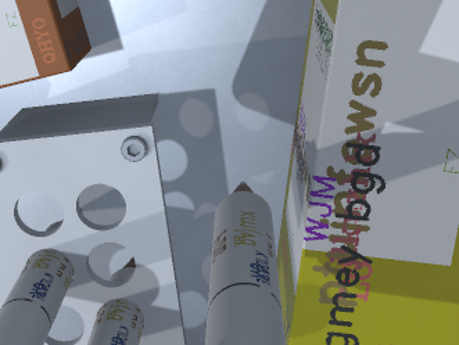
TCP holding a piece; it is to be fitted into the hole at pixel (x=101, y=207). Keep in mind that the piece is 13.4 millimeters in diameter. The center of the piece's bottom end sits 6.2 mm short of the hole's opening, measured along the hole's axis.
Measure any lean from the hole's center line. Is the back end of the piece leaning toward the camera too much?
Yes

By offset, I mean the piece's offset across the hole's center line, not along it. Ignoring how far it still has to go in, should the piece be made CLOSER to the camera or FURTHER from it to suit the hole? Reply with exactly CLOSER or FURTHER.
FURTHER

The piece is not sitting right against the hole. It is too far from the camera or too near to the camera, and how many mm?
Too near to the camera, by 18.9 mm.

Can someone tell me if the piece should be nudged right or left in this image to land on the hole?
It should be nudged left.

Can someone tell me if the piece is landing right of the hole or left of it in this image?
It's landing right of it.
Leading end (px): (243, 183)
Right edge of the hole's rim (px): (125, 213)
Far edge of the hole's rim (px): (96, 229)
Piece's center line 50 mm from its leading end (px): (244, 277)
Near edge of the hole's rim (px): (106, 184)
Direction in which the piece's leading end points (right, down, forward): [0.01, -0.18, 0.98]
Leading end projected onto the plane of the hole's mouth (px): (243, 174)
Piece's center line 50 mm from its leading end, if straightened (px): (241, 284)
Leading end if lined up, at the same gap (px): (96, 217)
